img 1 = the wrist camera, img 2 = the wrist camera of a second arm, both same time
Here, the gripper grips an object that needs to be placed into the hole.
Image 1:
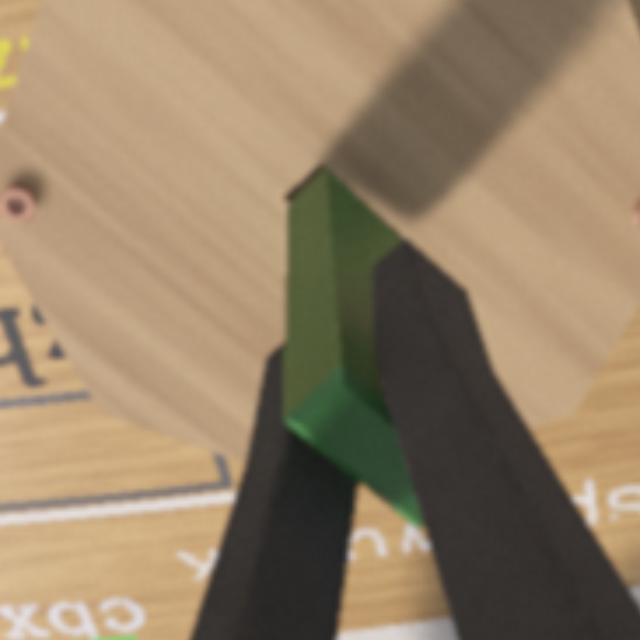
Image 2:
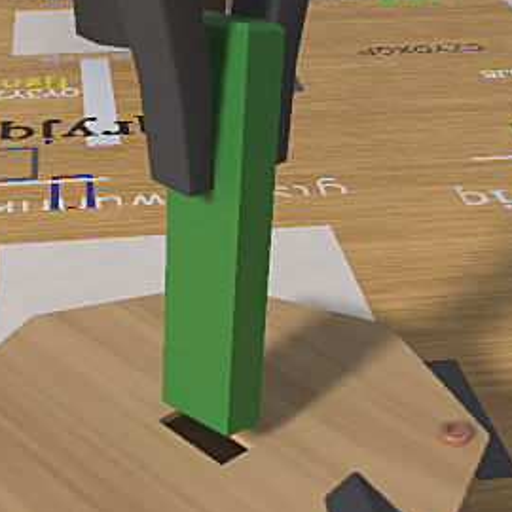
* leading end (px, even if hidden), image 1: (350, 224)
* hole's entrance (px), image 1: (345, 218)
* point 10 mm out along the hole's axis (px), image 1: (345, 248)
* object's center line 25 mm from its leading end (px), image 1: (357, 277)
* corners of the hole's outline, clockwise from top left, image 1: (282, 197), (320, 162), (407, 239), (369, 272)
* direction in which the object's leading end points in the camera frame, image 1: [-0.07, -0.18, 0.98]
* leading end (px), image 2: (209, 417)
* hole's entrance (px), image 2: (205, 433)
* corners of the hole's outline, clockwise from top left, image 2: (157, 420), (189, 403), (254, 446), (221, 465)
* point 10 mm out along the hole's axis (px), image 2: (204, 394)
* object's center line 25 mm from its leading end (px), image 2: (214, 304)
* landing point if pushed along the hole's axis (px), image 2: (209, 430)
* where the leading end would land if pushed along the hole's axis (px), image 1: (350, 213)

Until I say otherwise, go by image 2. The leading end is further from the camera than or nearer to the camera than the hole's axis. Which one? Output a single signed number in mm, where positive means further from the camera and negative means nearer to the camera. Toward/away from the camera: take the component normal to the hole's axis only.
0.9

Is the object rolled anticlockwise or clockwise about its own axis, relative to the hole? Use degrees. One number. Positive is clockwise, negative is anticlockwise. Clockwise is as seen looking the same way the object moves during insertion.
0

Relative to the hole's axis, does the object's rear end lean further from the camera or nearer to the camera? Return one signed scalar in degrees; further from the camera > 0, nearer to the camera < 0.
10

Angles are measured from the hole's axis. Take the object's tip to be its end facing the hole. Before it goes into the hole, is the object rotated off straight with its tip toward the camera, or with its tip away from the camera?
It's rotated with its tip toward the camera.

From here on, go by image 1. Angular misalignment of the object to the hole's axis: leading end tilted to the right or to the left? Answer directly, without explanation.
left
